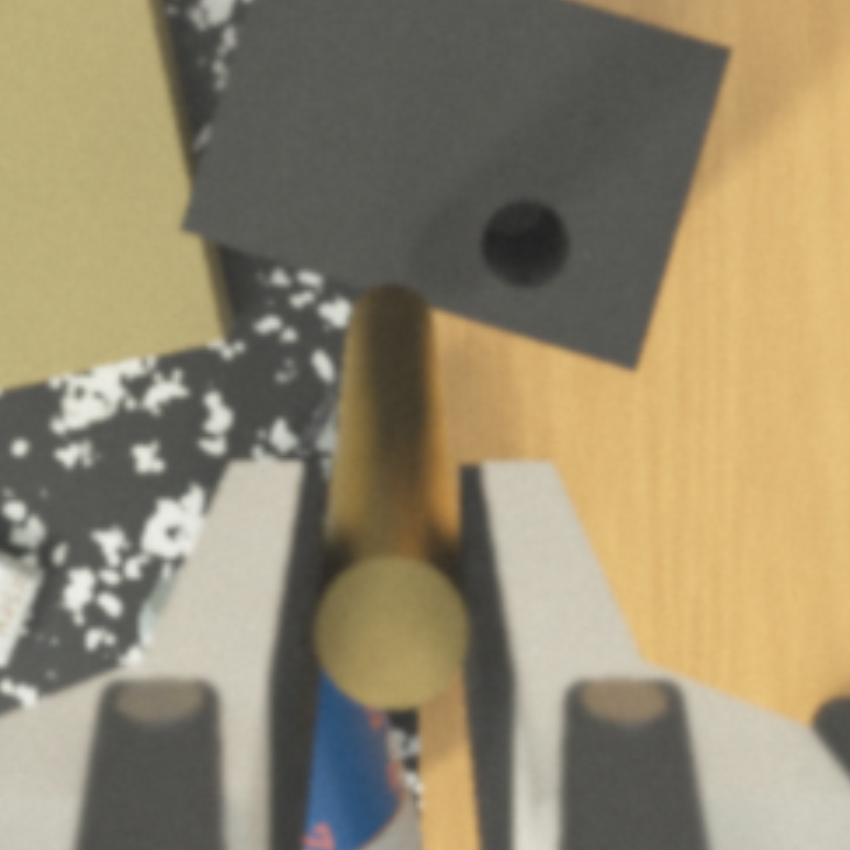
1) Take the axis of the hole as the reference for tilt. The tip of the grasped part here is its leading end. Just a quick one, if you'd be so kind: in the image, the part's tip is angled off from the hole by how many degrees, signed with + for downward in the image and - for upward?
-1.7°
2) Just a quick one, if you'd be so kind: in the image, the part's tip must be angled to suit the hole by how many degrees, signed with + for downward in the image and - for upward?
+1.7°
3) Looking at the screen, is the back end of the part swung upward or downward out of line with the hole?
downward
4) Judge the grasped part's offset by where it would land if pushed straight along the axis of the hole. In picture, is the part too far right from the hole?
No
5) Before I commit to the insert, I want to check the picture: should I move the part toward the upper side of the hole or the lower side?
Move it toward the upper side in the picture.
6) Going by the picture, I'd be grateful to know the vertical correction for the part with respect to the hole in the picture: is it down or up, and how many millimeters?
Up, 9.5 mm
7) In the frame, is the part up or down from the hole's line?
It's down from the line in the frame.
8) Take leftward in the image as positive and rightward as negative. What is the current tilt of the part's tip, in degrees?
1.5°
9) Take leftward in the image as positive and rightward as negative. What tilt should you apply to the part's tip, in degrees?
-1.5°
